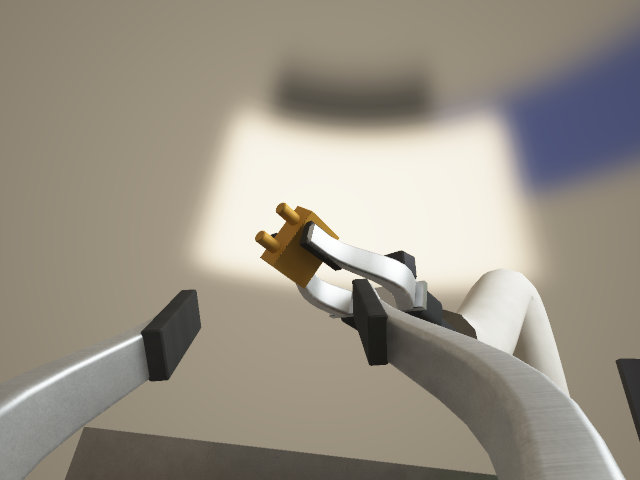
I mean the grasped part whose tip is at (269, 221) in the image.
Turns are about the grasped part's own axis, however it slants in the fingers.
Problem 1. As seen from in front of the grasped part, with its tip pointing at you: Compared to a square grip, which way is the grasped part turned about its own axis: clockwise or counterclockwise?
Clockwise
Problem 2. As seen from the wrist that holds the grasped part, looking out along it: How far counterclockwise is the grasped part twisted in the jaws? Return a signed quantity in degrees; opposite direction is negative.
30
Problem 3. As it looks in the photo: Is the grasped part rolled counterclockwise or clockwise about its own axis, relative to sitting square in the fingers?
Clockwise
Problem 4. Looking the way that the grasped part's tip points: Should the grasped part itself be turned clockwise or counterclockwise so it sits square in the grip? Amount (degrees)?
Clockwise, 30°
